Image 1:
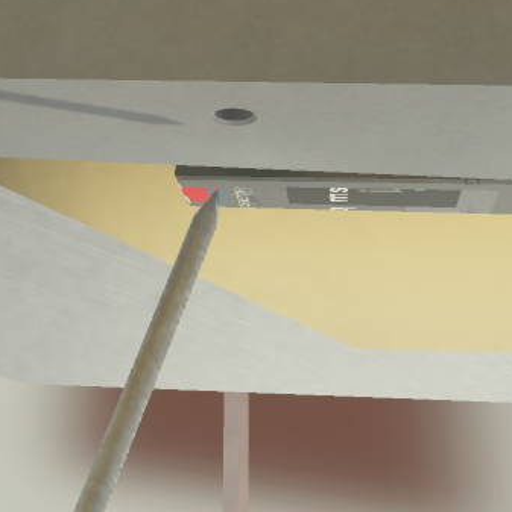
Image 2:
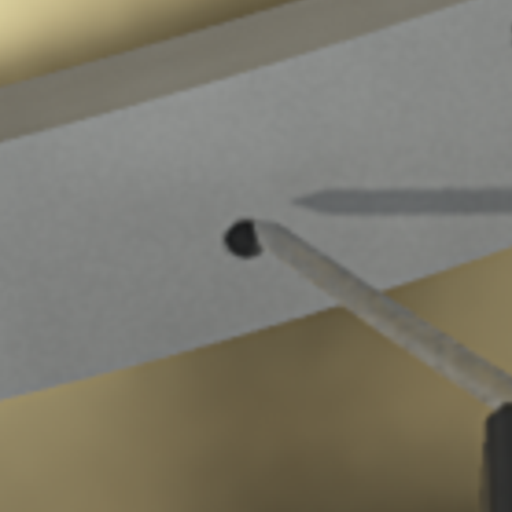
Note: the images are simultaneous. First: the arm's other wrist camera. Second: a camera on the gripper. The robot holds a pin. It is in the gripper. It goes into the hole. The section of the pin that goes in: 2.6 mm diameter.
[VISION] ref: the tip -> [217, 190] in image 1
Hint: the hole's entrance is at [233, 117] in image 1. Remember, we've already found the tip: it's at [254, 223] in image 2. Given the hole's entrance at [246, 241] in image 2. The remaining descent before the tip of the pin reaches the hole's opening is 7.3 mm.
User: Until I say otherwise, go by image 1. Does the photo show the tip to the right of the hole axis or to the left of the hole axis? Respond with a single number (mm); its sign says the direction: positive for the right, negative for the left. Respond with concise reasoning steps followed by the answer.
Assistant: Tip at [217, 190], hole at [233, 117]
Gap along the axis ≈ 7.3 mm
Pushed straight in, it lands at [218, 130]
Its miss has a component of 15.2 px to the left
Scale that way ≈ 9.42 px/mm
Offset = 15.2 / 9.42 = 1.6 mm
Final answer: -1.6
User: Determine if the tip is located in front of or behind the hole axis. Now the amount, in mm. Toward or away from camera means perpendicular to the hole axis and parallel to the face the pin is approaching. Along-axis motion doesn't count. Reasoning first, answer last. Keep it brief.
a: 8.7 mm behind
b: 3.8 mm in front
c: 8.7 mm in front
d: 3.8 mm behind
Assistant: Image 1: tip at [217, 190], hole at [233, 117]
Image 2: tip at [254, 223], hole at [246, 241]
Let g be the gap along the axis, d the offset away from image 1's camera, and s the offset to the right in image 1
s ≈ -1.6 mm
In image 1 it looks 8.2 mm out along the axis: 0.92 g + 0.39 d = 8.2
In image 2 it looks -1.5 mm out along the axis: 0.32 g - 0.94 d + 0.15 s = -1.5
Solving: g = 7.3 mm, d = 3.8 mm
Final answer: d
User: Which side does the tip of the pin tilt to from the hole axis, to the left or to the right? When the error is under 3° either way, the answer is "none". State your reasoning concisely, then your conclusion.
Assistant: Tip at [217, 190]
30 mm back along its center line: [113, 449]
If it were straight, that would be at [212, 484]
The difference has a component of 98.7 px to the left
At about 10.7 px/mm, that's 98.7 / 10.7 = 9.2 mm
Its back end leans asin(9.2 / 30) = 18° that way, so its tip points to the right
Final answer: right
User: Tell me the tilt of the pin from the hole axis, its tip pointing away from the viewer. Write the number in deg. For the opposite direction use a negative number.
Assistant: +6
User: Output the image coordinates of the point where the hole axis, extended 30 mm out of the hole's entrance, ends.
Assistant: [231, 403]
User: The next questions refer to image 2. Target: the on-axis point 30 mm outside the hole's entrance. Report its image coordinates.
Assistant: [268, 357]
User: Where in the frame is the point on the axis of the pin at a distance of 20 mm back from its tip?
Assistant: [352, 292]
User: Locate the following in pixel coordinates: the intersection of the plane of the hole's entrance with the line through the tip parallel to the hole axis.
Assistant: [250, 200]
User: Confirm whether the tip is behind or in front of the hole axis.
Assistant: in front
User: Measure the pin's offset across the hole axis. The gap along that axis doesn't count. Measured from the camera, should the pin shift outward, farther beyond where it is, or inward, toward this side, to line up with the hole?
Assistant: Outward
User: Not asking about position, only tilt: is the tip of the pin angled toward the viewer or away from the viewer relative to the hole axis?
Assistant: toward
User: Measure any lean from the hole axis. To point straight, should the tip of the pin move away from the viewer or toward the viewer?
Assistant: away
